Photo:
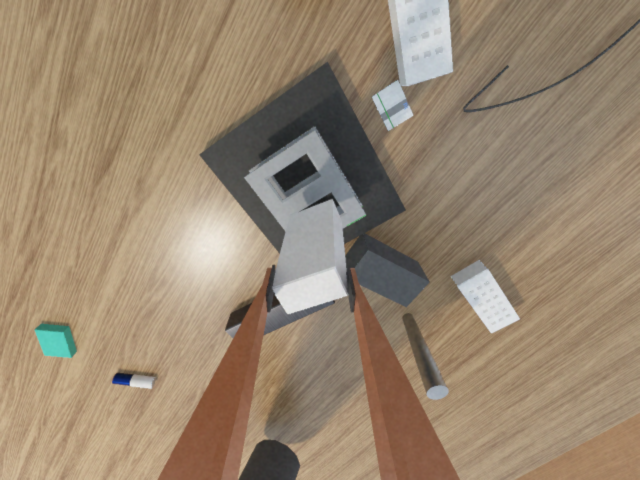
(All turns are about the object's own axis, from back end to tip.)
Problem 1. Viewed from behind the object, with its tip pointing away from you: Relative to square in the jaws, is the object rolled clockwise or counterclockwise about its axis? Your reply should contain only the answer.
counterclockwise
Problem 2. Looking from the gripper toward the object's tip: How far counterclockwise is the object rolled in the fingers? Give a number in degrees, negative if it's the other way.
24
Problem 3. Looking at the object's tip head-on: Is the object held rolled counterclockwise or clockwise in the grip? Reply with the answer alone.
clockwise
